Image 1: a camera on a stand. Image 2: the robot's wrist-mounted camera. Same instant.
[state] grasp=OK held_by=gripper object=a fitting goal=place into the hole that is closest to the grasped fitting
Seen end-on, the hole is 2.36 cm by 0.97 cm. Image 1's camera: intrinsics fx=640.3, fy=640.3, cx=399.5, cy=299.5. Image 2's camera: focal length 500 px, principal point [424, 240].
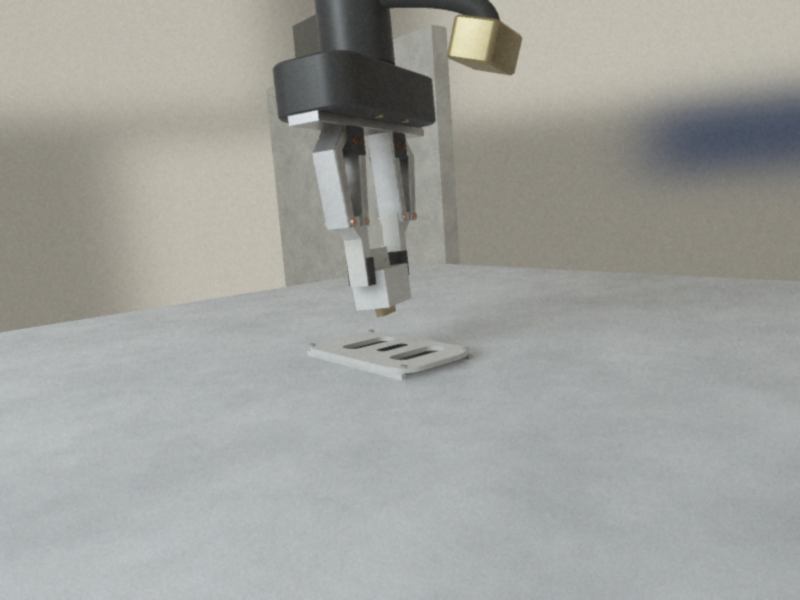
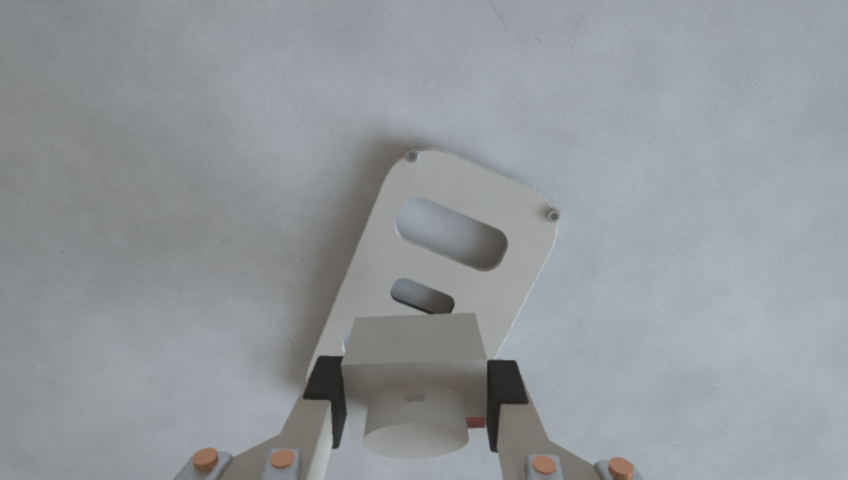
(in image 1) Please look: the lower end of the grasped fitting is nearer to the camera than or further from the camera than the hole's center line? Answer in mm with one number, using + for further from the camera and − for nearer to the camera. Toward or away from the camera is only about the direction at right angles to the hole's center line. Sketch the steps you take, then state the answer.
Image 1: tip at [386, 313], hole at [392, 347]
Image 2: tip at [417, 336], hole at [422, 298]
Let g be the gap along the axis, d the offset away from image 1's camera, and s the offset to the right in image 1
s ≈ -2.3 mm
In image 1 it looks 22.6 mm out along the axis: 0.97 g + 0.23 d = 22.6
In image 2 it looks -1.9 mm across the axis (right is positive): -0.88 d - 0.47 s = -1.9
Solving: g = 22.5 mm, d = 3.4 mm
Answer: 3.4
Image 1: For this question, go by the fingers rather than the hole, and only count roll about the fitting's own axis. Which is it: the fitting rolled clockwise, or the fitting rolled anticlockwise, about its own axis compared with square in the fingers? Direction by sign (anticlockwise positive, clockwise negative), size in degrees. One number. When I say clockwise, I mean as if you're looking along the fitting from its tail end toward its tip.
4
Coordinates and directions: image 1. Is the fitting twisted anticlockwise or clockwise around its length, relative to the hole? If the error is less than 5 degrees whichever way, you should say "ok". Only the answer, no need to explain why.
Anticlockwise
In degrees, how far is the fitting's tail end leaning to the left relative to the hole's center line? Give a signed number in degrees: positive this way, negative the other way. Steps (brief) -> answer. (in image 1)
Tip at [386, 313]
30 mm back along its center line: [379, 269]
If it were straight, that would be at [383, 269]
The difference has a component of 3.6 px to the left
At about 1.51 px/mm, that's 3.6 / 1.51 = 2.4 mm
Its tail end leans asin(2.4 / 30) = 5° that way, so its tip points to the right
Answer: 5
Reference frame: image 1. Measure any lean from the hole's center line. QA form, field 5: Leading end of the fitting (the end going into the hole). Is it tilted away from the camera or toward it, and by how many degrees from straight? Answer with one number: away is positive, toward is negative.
-3°
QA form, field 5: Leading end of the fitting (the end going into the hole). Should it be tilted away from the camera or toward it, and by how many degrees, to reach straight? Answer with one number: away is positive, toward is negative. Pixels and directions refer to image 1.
3°
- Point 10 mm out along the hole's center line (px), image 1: [391, 332]
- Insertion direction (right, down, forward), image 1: [0.07, 0.99, 0.16]
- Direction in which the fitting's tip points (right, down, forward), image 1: [0.15, 0.98, 0.11]
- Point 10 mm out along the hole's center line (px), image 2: [422, 310]
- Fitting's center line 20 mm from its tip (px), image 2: [416, 375]
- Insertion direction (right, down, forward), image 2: [-0.01, -0.28, 0.96]
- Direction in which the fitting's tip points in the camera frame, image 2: [0.00, -0.37, 0.93]
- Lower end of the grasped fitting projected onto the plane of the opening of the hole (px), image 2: [417, 307]
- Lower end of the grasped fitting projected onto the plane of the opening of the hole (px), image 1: [388, 346]
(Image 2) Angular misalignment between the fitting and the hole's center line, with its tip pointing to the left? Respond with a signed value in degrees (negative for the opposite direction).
0
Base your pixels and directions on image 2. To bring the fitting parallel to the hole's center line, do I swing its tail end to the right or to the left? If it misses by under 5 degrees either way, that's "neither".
neither
